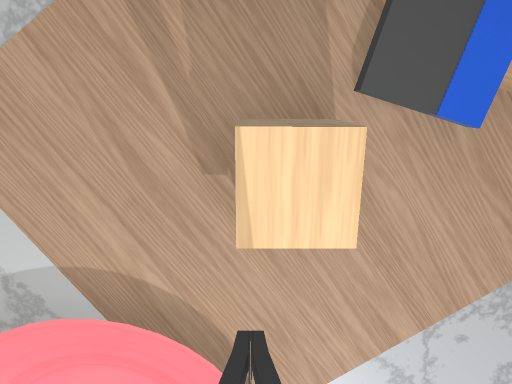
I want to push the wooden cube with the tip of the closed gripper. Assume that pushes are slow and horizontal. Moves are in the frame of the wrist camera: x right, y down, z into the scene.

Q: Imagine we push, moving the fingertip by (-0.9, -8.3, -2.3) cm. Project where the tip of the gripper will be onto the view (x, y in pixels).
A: (230, 179)

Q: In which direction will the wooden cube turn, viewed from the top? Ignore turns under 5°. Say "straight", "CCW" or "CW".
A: CW
